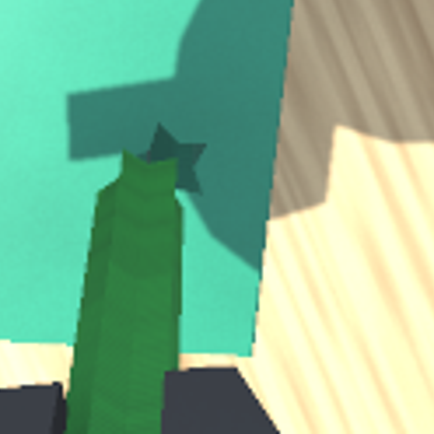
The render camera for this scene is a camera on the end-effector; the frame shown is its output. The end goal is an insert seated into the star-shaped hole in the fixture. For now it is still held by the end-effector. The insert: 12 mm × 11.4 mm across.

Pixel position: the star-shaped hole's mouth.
(168, 165)
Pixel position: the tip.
(143, 187)
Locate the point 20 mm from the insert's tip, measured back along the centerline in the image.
(131, 318)
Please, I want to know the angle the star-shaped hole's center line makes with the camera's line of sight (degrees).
37
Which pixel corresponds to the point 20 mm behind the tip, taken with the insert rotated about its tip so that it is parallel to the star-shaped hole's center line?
(140, 314)
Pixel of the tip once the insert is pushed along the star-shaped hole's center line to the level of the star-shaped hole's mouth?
(143, 161)
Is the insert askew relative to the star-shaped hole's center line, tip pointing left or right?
Right
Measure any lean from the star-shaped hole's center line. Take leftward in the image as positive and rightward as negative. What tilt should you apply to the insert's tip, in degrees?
3°
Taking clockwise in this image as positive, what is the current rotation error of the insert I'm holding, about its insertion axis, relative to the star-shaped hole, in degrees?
-13°
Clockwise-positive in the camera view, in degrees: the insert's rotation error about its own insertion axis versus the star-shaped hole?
-13°
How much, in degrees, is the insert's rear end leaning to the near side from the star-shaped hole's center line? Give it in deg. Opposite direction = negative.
-1
